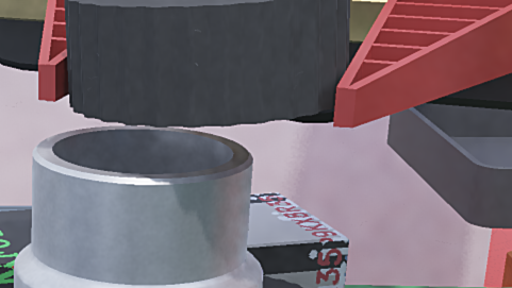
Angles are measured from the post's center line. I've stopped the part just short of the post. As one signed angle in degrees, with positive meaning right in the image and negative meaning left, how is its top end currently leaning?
-4°
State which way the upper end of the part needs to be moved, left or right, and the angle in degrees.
Right, 4 degrees
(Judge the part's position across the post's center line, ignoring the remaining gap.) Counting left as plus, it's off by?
-9.6 mm
